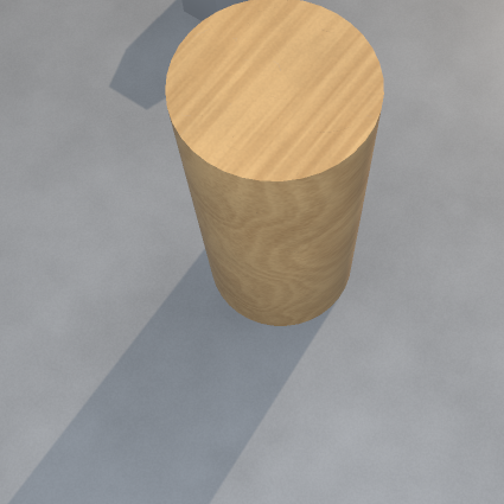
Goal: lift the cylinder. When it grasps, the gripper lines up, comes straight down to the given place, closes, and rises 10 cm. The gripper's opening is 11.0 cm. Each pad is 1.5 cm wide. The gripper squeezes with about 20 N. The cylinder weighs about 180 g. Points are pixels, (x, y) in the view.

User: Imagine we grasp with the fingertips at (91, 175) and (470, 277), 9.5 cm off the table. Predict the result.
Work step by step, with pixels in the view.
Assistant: Way in: clear.
The fingers overlap it by 2.4 cm from their tips.
They meet a corner or a slope.
That's too steep for friction to hold.
Answer: It slips out as the fingers close.
